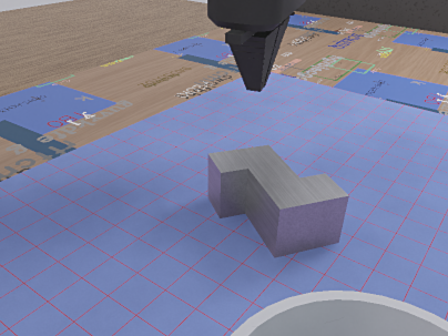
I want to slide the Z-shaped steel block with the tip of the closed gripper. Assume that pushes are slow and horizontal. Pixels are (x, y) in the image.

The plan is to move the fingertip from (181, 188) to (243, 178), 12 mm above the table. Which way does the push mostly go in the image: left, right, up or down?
right

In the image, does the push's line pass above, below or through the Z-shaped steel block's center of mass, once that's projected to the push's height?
Above it

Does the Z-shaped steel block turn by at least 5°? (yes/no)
yes
